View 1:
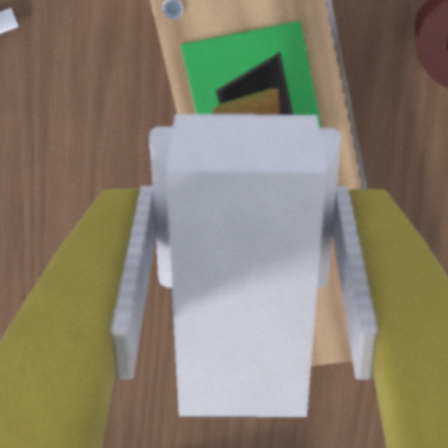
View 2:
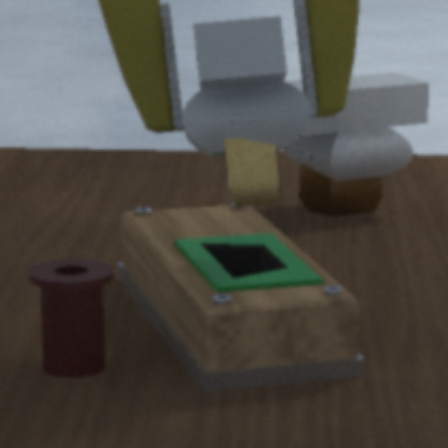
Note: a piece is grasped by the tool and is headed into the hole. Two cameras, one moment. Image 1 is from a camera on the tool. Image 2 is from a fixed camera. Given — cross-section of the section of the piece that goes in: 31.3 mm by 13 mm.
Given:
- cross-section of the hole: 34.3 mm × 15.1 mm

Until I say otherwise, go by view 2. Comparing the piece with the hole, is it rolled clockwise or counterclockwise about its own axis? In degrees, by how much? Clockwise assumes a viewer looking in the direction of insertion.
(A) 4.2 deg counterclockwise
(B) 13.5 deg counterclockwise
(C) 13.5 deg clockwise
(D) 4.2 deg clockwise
C
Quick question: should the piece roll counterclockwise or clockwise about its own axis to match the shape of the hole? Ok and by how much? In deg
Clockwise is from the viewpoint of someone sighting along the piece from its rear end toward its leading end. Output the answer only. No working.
13.5 deg counterclockwise
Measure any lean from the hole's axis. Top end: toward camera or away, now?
away
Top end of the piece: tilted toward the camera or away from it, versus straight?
Away
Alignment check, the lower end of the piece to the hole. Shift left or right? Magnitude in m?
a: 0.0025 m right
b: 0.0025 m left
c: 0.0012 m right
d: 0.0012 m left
b
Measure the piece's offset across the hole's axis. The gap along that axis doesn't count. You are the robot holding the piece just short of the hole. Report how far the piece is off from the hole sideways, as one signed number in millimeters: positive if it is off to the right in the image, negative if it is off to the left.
+2.5 mm
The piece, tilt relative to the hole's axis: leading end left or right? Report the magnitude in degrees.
6.6 deg right
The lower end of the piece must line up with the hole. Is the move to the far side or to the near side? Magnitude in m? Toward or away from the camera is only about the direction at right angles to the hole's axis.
0.0036 m to the far side
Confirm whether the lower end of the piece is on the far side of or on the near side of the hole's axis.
near side
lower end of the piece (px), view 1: [244, 138]
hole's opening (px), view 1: [260, 132]
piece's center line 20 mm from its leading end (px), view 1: [244, 199]
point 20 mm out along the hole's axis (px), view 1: [253, 161]
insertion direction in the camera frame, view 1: [0.10, -0.20, 0.97]
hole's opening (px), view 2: [246, 258]
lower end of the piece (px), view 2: [255, 203]
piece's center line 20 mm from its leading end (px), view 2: [247, 130]
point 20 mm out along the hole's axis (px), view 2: [246, 187]
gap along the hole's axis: 0.0163 m
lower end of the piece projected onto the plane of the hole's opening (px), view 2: [255, 261]
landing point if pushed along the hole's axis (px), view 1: [251, 117]
